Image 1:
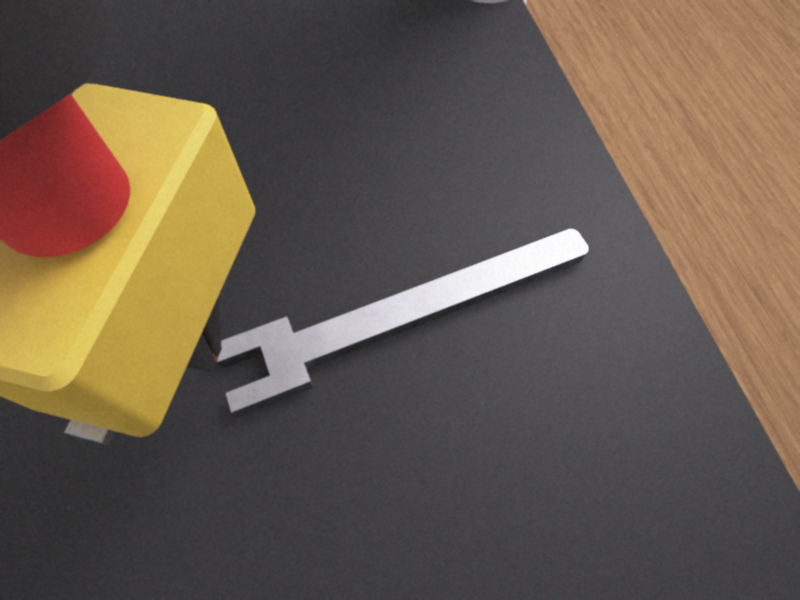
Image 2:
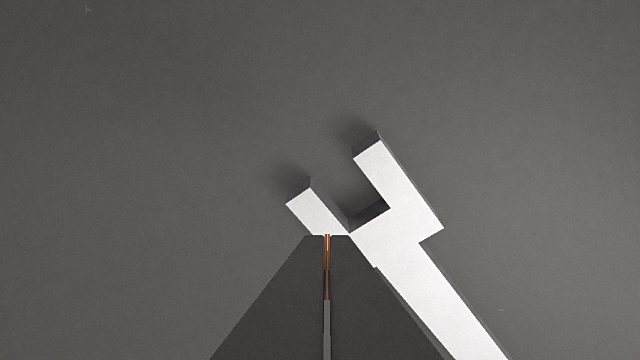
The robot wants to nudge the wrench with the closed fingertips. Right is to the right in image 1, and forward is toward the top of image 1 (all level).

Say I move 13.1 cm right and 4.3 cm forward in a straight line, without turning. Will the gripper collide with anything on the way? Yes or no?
No
